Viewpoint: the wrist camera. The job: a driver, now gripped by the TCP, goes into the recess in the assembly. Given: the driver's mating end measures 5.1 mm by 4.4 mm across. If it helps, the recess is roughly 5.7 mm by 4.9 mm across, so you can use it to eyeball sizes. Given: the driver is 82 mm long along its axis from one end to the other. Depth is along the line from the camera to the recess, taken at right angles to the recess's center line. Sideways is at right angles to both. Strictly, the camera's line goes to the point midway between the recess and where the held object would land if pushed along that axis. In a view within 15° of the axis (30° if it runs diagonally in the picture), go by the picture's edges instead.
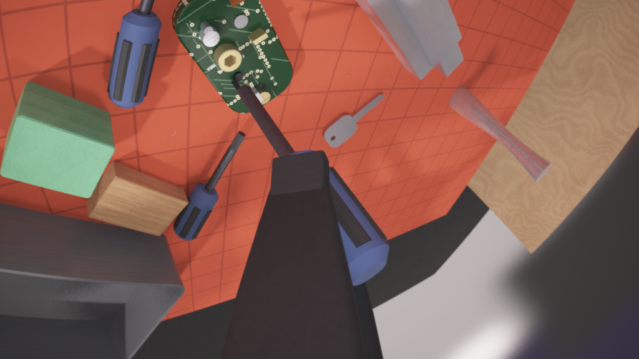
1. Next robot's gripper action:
Tilt the driver's tail end 2 degrees closer to the camera, pivoting on its tip. Shift the driver 2.5 mm right. Then push it straight in.

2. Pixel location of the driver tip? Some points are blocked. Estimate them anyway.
(243, 89)

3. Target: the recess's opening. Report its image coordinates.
(230, 61)

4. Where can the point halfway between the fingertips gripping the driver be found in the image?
(313, 180)

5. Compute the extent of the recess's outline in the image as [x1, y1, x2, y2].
[224, 55, 236, 66]

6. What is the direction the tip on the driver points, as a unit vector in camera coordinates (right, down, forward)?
[-0.51, -0.70, 0.51]

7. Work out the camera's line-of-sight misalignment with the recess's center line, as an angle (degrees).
33

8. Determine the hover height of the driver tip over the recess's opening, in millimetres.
21.4

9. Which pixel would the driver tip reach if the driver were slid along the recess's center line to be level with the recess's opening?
(225, 64)
